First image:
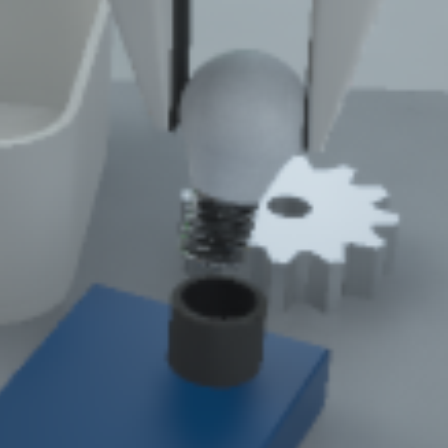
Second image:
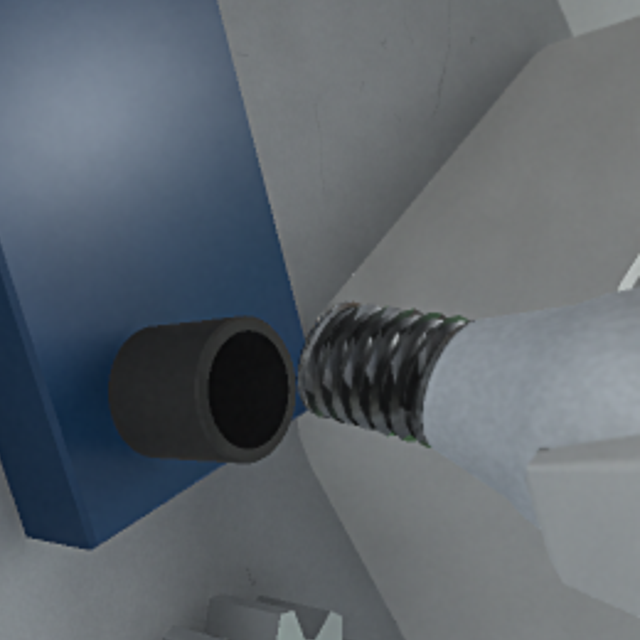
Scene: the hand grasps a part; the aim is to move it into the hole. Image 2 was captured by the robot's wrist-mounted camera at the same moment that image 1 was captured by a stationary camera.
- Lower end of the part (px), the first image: (211, 256)
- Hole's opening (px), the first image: (219, 298)
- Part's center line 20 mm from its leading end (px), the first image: (233, 160)
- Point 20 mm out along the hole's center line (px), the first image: (226, 211)
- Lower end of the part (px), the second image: (333, 358)
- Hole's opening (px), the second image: (249, 389)
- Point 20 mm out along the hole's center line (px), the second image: (414, 385)
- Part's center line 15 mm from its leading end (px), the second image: (475, 389)
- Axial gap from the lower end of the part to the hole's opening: 11.1 mm
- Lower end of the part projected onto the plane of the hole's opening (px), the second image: (249, 363)
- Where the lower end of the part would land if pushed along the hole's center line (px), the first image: (207, 304)
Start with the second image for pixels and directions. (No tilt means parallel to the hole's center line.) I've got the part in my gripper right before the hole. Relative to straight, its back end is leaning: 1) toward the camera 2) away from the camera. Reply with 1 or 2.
2
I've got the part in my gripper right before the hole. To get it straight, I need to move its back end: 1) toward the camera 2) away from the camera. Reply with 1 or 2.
1
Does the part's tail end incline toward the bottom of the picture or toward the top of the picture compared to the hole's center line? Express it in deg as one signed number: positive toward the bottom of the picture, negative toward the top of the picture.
15
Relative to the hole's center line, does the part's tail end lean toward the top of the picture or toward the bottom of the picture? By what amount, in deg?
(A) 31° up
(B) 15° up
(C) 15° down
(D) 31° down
C
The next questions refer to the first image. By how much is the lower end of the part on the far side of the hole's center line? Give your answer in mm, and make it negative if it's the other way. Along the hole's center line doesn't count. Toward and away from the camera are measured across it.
-2.5
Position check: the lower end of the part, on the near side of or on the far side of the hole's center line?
Near side
